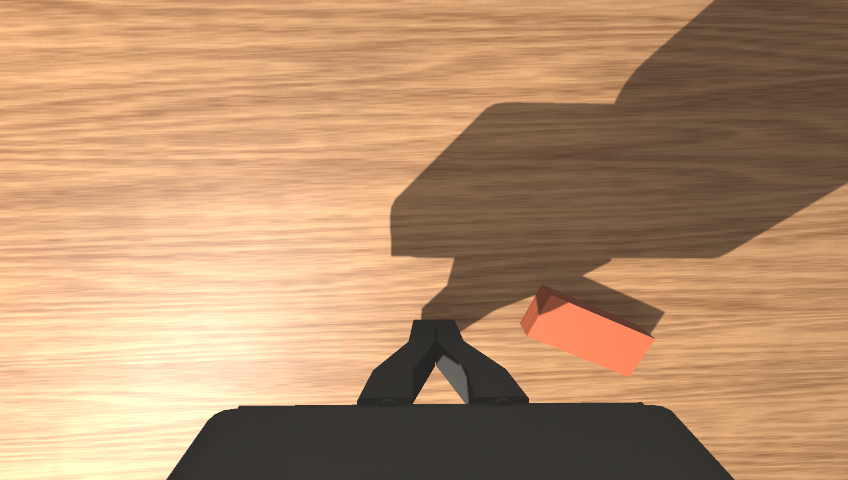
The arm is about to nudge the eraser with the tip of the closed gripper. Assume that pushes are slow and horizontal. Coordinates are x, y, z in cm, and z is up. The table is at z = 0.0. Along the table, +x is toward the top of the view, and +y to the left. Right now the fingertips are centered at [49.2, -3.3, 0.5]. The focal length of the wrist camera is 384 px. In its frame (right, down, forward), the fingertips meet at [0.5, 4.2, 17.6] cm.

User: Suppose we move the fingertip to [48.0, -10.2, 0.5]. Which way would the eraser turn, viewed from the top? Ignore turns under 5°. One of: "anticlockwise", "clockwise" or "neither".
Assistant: neither
